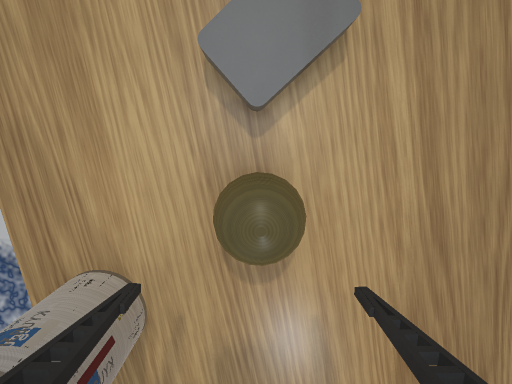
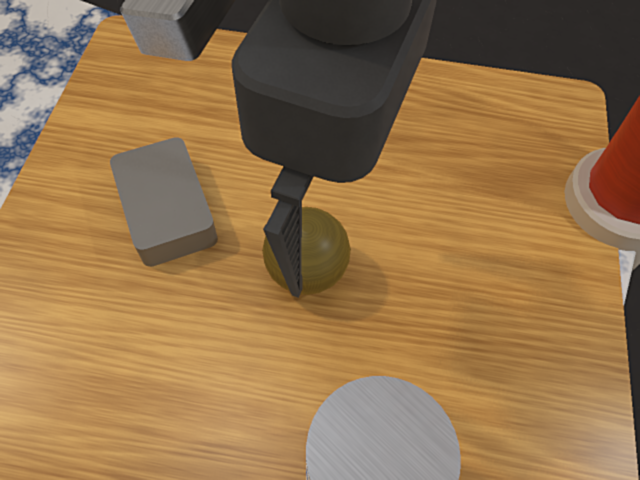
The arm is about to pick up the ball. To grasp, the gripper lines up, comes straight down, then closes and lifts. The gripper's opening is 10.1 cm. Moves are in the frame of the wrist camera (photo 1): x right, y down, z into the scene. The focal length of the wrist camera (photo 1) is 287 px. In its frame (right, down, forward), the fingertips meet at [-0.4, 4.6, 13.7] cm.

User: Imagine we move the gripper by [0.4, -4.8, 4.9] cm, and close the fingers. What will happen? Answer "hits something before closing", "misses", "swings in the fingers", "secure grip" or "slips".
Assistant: slips

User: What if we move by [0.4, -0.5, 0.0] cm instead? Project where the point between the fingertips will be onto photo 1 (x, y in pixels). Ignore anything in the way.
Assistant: [255, 278]

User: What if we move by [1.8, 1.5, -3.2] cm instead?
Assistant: [296, 359]

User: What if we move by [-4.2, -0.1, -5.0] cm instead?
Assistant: [104, 342]

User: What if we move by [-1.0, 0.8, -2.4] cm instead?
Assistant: [221, 329]

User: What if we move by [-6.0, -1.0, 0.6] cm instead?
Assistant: [128, 265]

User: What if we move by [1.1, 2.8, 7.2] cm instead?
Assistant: [266, 293]

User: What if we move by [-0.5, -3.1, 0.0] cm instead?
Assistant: [237, 222]

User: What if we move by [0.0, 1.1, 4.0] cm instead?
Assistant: [250, 284]
